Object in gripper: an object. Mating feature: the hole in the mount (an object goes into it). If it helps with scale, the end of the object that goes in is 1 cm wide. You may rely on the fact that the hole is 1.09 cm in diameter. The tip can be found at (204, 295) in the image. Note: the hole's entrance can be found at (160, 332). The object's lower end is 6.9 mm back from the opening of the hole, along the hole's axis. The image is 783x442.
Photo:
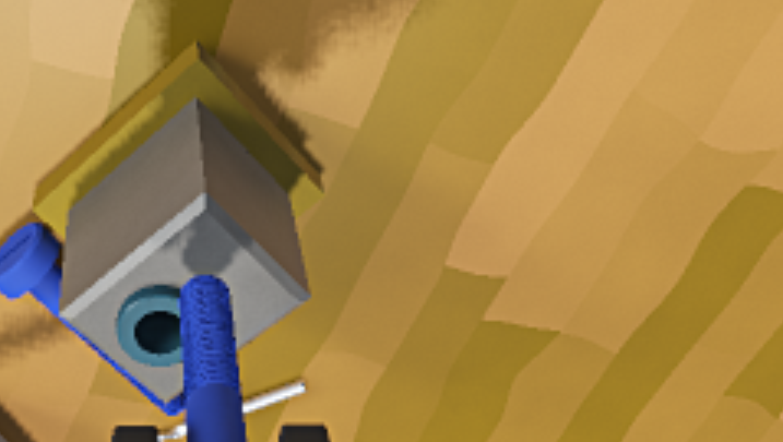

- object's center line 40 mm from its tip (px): (215, 431)
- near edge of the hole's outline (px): (158, 310)
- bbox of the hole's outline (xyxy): [134, 310, 186, 354]
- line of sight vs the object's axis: 33.5 deg
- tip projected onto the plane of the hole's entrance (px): (202, 275)
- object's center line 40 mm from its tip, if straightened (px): (215, 431)
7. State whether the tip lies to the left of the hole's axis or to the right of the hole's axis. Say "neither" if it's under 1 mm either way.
right
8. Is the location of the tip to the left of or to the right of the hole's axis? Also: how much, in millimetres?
right, 9.1 mm
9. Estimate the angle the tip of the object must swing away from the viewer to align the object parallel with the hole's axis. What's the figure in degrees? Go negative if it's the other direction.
0.0
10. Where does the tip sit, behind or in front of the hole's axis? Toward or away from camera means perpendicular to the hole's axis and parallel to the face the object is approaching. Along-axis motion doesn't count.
in front
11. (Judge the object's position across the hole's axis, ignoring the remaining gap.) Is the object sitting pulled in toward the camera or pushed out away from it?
Pulled in toward the camera, 12.9 mm.
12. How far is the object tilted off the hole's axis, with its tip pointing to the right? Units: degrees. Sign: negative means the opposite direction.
0.0
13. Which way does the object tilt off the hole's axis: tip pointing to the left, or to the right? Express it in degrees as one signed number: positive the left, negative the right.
0.0
